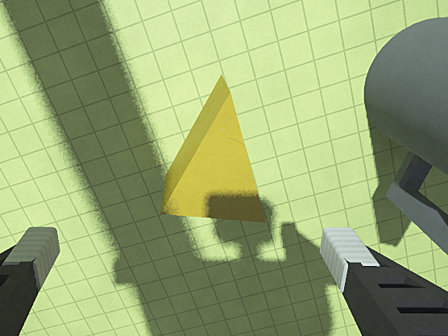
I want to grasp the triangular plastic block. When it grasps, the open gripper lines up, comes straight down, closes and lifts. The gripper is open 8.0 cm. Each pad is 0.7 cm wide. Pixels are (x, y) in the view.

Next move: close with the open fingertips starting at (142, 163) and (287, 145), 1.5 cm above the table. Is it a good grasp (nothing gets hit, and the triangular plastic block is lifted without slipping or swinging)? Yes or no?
Yes
